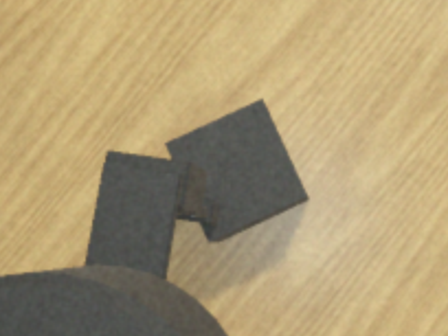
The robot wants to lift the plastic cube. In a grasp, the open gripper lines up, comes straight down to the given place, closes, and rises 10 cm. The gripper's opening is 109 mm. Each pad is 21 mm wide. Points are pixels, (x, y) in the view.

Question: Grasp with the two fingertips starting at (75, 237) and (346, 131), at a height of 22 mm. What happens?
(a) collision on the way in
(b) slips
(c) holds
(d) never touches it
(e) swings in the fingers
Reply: c
